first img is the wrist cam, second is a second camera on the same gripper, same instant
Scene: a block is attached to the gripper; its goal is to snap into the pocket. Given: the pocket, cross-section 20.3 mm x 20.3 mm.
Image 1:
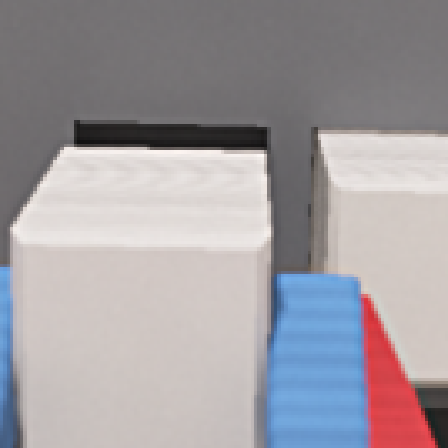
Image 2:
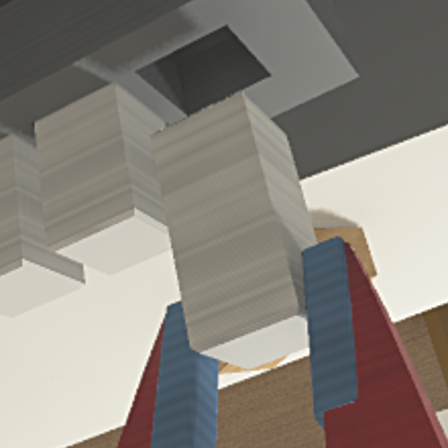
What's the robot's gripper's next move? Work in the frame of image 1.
It's lined up and straight, so push it straight in.
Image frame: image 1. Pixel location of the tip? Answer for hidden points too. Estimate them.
(164, 246)
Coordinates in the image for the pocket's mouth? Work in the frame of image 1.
(170, 220)
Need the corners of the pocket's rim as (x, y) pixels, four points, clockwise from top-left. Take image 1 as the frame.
(72, 121), (269, 126), (264, 317), (73, 312)
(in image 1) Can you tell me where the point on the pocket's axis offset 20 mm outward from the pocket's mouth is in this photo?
(161, 260)
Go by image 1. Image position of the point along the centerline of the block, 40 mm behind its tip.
(141, 352)
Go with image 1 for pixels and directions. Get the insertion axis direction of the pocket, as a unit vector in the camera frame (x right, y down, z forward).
[-0.03, -0.28, 0.96]
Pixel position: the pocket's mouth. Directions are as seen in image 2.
(205, 73)
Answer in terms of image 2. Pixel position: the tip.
(219, 131)
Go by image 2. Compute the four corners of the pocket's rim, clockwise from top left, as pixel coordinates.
(134, 71), (226, 24), (272, 75), (187, 116)
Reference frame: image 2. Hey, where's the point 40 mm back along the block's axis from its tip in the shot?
(267, 331)
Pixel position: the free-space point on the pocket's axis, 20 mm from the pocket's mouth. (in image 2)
(226, 158)
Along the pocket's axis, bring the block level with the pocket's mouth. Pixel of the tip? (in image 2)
(205, 73)
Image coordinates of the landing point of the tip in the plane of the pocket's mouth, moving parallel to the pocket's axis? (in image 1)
(170, 219)
